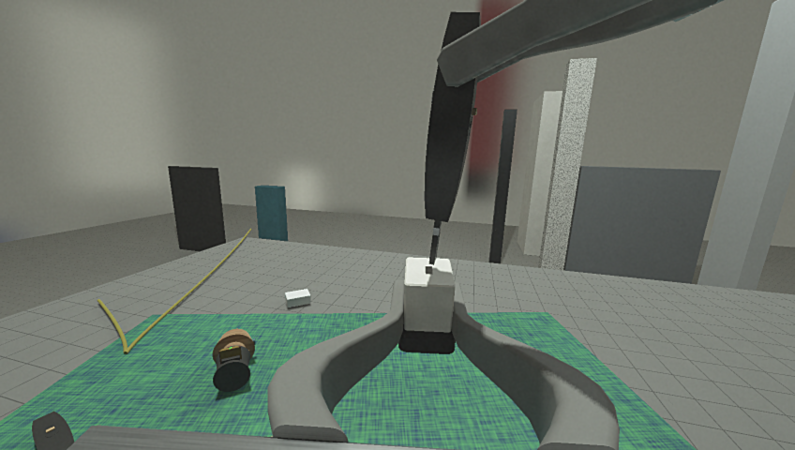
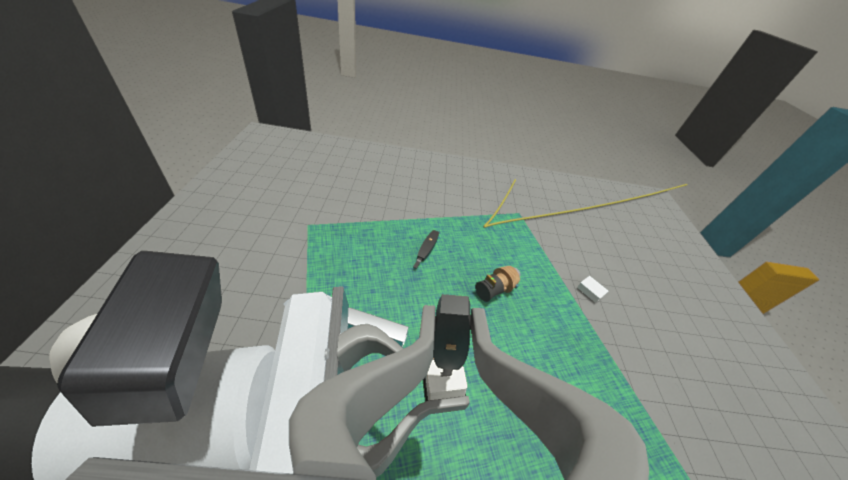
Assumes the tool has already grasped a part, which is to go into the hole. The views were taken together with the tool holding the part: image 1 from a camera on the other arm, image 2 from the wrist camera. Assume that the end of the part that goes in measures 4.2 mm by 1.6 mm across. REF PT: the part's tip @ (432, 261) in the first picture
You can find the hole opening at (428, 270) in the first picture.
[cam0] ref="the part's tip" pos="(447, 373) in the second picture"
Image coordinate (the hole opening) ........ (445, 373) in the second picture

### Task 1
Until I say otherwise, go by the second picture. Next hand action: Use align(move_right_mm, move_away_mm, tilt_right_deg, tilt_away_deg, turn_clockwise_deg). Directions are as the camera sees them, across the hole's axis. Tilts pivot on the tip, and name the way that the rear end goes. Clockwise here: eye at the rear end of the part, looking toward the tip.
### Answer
align(-0.7, 0.8, 0, 4, -13)
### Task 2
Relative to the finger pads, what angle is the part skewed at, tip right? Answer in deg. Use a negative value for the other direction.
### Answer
+1
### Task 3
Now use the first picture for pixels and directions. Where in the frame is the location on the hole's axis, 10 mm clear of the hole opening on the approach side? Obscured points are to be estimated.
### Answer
(430, 239)
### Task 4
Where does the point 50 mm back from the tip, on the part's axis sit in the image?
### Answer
(458, 74)
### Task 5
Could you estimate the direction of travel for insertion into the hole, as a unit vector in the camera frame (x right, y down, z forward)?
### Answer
[-0.01, 0.94, 0.35]
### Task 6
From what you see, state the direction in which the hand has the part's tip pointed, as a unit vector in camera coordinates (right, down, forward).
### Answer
[-0.08, 0.92, 0.38]
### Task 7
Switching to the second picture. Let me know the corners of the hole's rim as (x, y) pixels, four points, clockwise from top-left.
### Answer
(440, 372), (450, 370), (451, 375), (440, 377)
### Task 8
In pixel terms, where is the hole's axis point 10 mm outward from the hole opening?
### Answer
(446, 364)
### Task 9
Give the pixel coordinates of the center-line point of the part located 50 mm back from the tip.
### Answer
(452, 322)
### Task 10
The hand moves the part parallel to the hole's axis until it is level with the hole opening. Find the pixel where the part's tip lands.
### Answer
(447, 376)
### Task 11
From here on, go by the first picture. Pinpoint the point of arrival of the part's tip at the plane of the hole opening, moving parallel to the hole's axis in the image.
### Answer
(432, 269)
